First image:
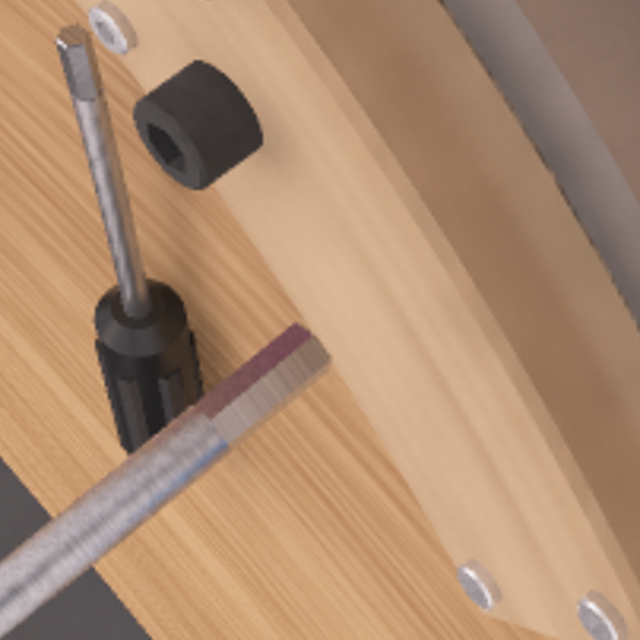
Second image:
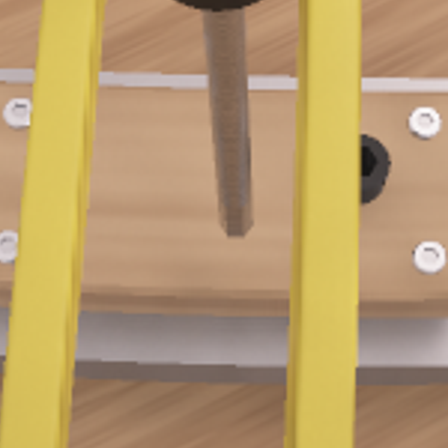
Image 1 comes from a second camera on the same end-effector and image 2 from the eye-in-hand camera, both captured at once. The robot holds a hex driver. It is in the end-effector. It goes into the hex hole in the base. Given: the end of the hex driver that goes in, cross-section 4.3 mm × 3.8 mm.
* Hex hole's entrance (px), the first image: (166, 148)
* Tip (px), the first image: (315, 344)
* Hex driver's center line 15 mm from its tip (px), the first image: (158, 472)
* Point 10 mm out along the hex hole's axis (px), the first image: (68, 221)
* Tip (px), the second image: (236, 225)
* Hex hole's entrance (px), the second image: (360, 161)
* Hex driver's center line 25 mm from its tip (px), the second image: (231, 137)
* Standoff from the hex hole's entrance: 2.9 mm
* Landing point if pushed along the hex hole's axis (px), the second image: (236, 231)
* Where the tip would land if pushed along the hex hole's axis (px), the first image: (344, 321)
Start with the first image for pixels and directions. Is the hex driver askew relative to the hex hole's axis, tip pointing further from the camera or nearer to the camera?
Nearer
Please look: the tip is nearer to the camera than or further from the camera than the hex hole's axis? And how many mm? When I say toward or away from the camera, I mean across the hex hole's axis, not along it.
7.5 mm nearer
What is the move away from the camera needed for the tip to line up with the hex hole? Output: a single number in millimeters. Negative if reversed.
+7.5
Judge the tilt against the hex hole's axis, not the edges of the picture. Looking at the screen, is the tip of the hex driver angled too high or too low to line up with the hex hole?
Too high
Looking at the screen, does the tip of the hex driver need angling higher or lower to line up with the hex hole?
Lower
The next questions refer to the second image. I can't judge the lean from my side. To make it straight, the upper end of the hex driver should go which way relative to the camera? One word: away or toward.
toward
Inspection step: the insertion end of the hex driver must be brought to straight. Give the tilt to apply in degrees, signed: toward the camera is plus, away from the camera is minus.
-6°
